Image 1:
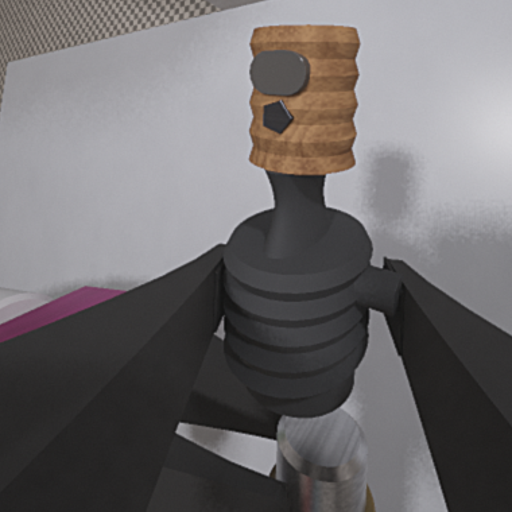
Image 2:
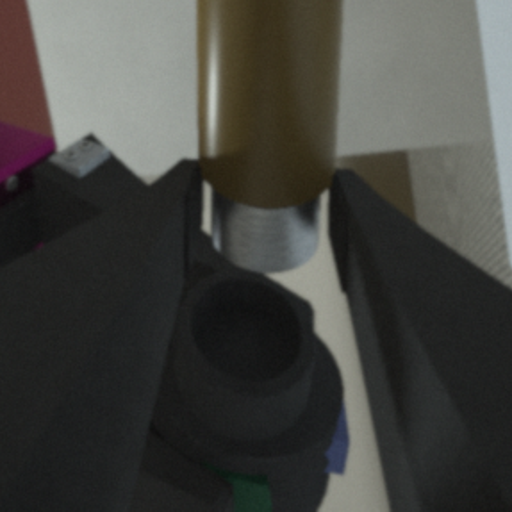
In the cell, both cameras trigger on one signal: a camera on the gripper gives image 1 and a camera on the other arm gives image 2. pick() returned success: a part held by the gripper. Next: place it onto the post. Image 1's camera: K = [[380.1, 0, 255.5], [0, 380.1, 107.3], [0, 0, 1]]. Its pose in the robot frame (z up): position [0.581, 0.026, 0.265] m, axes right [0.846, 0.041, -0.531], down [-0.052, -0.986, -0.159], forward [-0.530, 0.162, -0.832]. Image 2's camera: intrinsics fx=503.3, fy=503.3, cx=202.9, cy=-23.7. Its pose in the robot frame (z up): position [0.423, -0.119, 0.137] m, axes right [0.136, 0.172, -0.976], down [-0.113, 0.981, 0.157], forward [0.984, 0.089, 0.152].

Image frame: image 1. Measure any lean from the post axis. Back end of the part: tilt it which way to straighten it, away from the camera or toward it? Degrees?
Away from the camera, 5°

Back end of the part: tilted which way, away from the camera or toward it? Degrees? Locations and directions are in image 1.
Toward the camera, 5°
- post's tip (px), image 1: (321, 430)
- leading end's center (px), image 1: (296, 367)
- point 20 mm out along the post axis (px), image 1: (324, 361)
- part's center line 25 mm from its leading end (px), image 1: (298, 284)
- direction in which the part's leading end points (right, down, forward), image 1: [-0.01, 0.99, 0.12]
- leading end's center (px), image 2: (246, 324)
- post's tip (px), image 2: (264, 238)
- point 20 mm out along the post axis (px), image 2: (262, 309)
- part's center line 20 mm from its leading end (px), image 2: (239, 390)
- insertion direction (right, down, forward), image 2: [-0.01, -0.98, -0.21]
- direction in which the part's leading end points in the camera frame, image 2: [0.07, -0.97, -0.24]
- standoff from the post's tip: 17.9 mm
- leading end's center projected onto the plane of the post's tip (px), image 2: (247, 258)
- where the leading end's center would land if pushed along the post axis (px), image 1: (294, 428)

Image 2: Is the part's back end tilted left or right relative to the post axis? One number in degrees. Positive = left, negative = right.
5

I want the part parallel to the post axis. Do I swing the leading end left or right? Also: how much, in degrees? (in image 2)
5° left
